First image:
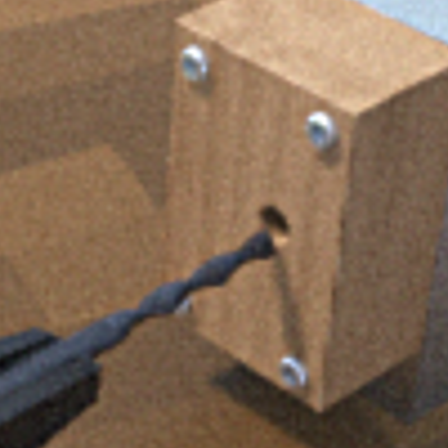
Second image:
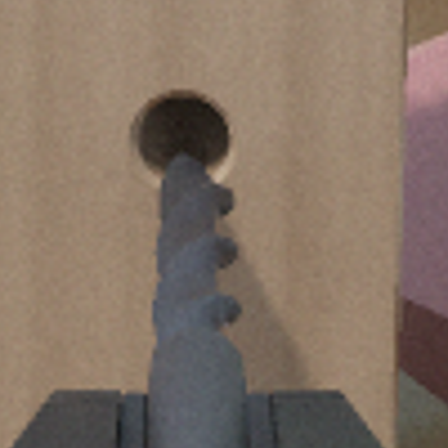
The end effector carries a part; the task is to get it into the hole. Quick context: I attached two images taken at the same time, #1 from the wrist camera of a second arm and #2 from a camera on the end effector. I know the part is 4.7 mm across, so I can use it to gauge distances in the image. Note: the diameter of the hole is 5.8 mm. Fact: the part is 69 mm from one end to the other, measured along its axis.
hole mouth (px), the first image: (273, 224)
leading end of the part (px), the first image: (269, 242)
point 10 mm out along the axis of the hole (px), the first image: (230, 248)
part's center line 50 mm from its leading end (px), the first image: (47, 367)
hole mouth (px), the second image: (183, 143)
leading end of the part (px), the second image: (196, 186)
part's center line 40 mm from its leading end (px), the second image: (196, 384)
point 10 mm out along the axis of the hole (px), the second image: (173, 189)
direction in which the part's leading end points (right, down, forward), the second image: [0.00, -0.33, 0.95]
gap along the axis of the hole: 1.7 mm
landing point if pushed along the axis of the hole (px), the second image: (198, 178)
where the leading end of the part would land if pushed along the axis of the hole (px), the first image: (276, 238)
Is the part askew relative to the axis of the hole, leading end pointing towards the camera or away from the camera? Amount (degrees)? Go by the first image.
away, 4°
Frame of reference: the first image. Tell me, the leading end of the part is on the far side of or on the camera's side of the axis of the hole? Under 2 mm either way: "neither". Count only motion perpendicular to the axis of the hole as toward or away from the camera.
neither
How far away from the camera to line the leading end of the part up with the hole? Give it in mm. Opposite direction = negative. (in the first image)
-1.0
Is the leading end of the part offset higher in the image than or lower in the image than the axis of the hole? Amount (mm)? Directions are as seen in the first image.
lower, 2.2 mm
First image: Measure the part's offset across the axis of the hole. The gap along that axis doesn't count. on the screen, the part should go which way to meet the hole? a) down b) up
b
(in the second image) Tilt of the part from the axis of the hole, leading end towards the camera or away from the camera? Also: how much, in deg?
away, 3°
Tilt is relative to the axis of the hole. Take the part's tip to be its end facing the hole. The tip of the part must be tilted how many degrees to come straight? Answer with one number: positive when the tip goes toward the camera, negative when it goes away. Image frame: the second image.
+3°
